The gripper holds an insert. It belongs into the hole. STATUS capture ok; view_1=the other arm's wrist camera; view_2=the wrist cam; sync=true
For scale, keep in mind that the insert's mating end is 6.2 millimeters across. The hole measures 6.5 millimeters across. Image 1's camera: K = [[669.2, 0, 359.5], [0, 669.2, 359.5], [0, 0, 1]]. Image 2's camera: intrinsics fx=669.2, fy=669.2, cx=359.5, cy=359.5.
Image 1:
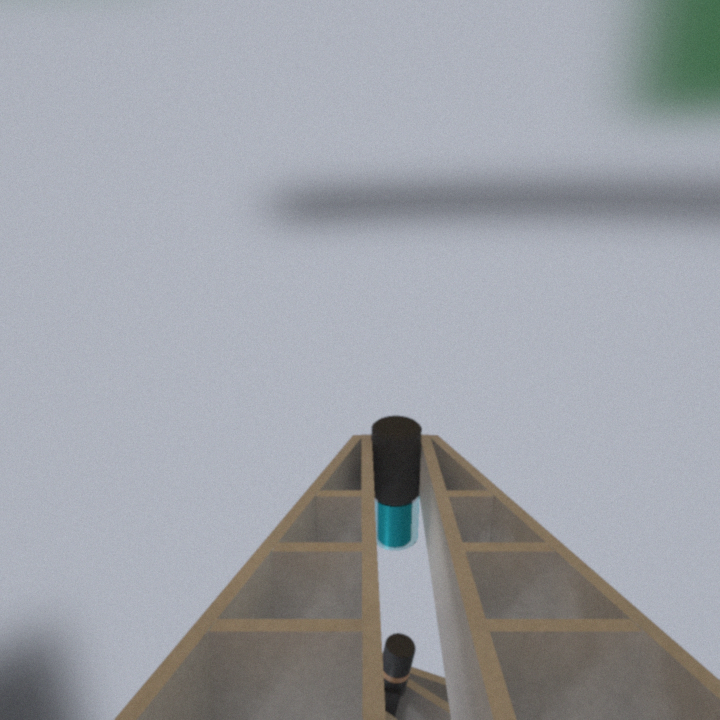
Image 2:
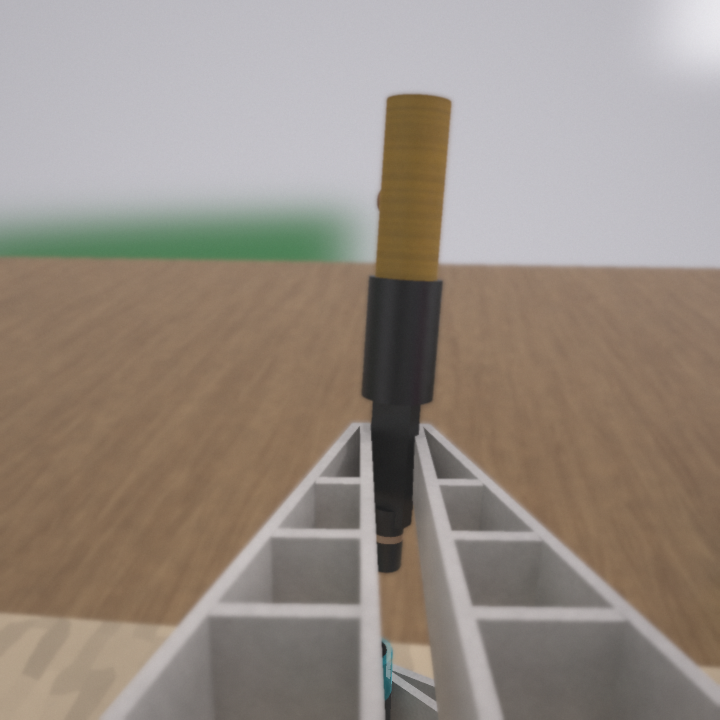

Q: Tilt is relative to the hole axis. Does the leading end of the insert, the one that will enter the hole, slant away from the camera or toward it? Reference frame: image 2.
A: toward

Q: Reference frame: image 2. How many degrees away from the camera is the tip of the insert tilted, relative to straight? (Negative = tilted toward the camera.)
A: -9°

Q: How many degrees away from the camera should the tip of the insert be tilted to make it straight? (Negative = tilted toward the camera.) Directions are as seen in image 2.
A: 9°

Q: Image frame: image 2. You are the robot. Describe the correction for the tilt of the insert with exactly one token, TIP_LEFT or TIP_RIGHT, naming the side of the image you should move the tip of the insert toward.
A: TIP_RIGHT

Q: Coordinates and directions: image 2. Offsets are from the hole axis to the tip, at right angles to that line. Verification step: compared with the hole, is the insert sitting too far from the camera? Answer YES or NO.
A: NO

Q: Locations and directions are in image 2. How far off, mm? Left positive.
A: -2.2 mm
